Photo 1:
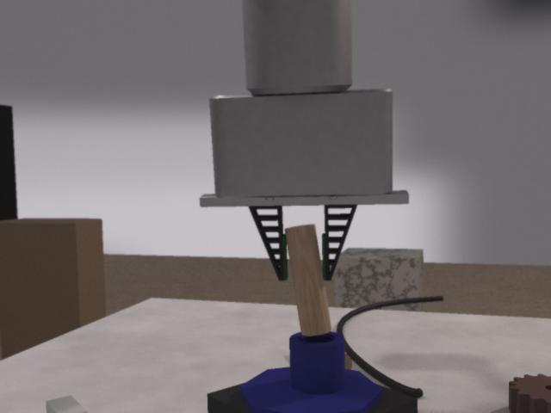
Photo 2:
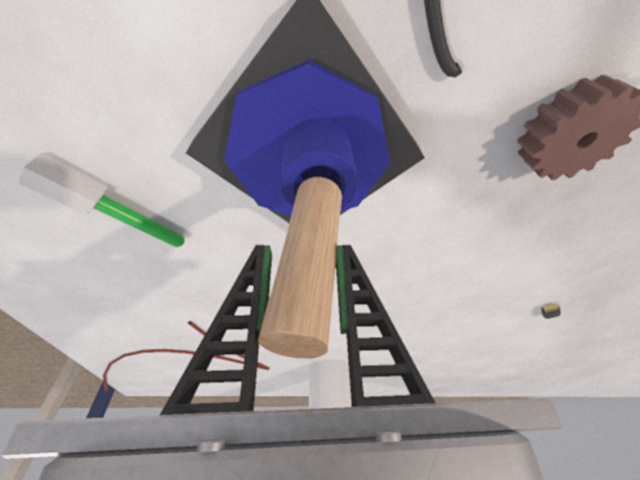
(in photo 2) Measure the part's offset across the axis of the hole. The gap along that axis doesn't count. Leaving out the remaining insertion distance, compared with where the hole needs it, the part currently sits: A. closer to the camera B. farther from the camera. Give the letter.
B
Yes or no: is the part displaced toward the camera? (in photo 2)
No
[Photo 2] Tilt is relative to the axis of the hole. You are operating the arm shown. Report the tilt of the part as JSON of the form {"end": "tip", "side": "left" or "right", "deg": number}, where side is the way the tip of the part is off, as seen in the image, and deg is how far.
{"end": "tip", "side": "right", "deg": 8}
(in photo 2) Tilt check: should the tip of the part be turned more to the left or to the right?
left
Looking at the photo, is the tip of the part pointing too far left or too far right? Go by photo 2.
It's pointing too far right.
